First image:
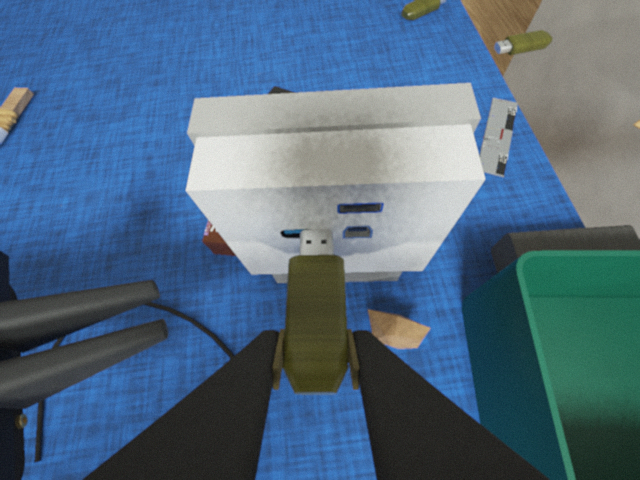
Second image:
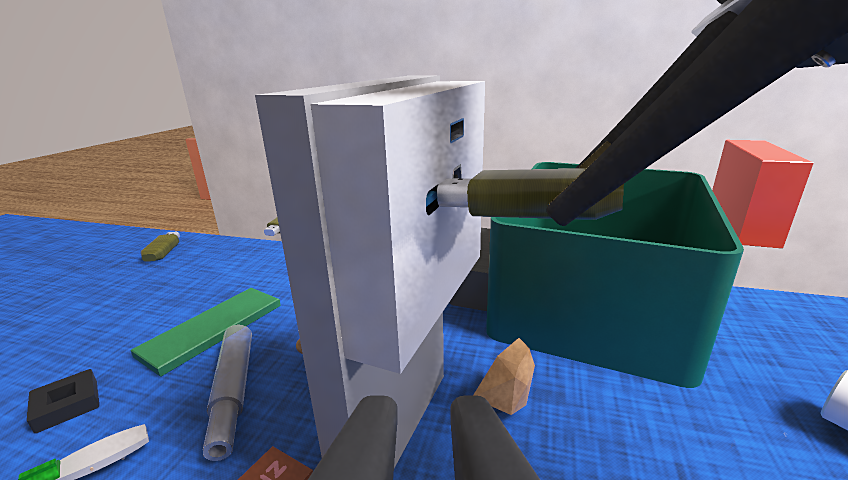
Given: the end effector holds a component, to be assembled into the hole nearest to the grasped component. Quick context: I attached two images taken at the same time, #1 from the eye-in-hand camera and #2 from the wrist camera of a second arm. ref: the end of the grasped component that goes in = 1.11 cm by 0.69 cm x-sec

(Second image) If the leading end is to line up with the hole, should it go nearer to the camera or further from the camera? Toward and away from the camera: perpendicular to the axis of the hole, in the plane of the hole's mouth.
Nearer
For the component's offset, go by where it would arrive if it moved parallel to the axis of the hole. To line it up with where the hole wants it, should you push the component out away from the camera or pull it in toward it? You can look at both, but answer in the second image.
Pull in
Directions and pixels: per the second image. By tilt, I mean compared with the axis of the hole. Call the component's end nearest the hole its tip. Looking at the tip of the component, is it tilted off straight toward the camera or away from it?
Away
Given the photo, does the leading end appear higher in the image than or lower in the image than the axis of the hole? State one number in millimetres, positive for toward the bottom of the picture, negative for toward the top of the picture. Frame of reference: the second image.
-2
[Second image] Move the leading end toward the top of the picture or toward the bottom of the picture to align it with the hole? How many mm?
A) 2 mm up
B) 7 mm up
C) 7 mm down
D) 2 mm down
D
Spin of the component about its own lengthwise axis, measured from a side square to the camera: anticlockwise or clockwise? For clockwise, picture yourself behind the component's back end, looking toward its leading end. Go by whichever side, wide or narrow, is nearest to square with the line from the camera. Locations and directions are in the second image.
Anticlockwise
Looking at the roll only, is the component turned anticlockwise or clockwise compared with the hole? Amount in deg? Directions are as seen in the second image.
1° clockwise
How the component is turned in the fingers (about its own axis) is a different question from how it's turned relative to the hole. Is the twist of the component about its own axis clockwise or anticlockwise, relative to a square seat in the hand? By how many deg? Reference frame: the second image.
3° anticlockwise
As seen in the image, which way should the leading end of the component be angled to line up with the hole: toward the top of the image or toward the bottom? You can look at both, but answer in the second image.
top
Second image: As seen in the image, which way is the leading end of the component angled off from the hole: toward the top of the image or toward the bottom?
bottom
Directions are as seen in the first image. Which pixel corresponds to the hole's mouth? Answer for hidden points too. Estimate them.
[297, 233]
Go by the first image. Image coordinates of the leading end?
[316, 234]
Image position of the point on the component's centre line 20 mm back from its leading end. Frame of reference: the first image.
[316, 289]
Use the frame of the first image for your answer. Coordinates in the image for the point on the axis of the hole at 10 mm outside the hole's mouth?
[296, 261]
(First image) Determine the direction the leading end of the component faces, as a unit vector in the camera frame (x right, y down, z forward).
[0.01, -0.86, 0.52]
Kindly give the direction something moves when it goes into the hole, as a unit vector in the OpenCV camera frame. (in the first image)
[0.00, -0.90, 0.43]
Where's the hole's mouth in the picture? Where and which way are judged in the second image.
[433, 199]
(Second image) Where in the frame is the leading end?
[443, 192]
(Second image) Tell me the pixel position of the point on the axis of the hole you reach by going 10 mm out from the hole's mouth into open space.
[466, 203]
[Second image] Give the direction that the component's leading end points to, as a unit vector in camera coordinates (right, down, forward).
[-0.91, -0.05, 0.41]
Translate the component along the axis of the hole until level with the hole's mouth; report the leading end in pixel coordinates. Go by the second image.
[441, 192]
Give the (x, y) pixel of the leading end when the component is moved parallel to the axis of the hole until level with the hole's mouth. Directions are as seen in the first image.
[316, 233]
